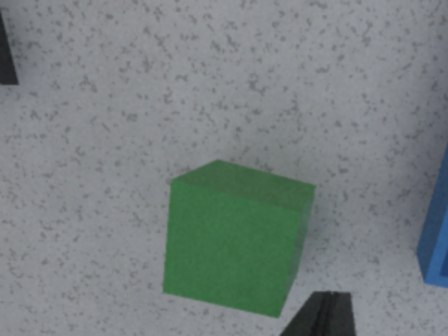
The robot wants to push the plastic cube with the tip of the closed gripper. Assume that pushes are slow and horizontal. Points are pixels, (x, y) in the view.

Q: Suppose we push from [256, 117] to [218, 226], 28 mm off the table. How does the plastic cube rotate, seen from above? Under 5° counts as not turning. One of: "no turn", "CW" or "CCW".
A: CCW
